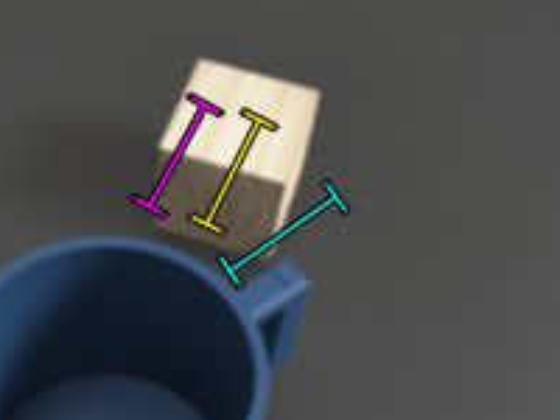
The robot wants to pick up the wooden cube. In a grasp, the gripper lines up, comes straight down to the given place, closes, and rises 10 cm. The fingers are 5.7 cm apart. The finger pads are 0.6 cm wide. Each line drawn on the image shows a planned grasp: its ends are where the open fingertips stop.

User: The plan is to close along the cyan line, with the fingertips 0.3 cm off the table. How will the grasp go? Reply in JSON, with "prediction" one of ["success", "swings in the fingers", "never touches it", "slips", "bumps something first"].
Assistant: {"prediction": "slips"}
